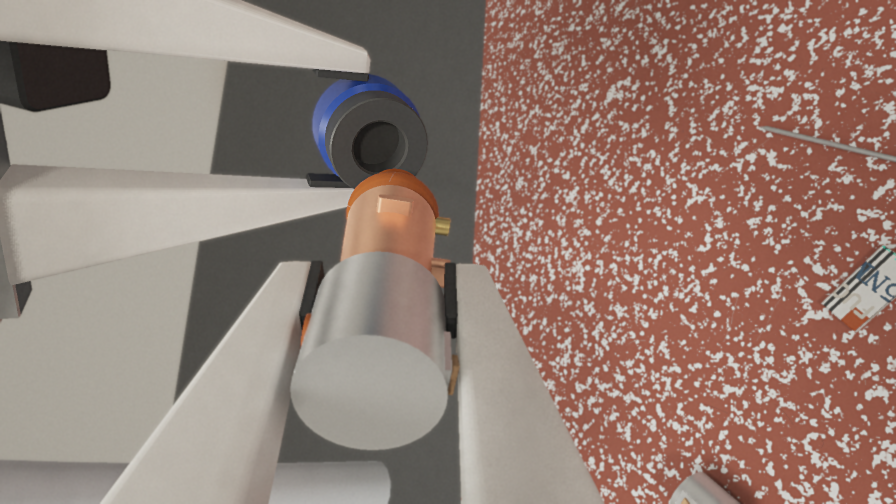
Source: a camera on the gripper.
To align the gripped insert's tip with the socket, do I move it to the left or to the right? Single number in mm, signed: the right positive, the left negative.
0.6
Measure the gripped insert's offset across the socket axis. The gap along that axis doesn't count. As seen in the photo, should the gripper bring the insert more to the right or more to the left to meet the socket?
It should bring it more to the right.
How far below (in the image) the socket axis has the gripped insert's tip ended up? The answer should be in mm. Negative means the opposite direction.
6.1
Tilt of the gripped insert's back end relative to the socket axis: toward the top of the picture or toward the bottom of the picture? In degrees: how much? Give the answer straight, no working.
Down, 1 degree
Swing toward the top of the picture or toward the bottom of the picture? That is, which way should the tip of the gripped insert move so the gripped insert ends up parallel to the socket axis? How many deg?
Down, 1 degree
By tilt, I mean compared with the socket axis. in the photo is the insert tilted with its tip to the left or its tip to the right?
right
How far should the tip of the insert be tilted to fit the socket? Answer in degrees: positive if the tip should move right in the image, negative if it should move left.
-18°
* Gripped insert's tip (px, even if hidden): (395, 193)
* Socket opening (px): (380, 148)
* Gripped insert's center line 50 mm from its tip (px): (381, 307)
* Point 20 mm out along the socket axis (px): (399, 174)
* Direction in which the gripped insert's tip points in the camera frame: [-0.02, -0.51, 0.86]
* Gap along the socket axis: 17.7 mm
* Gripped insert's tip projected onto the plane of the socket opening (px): (379, 169)
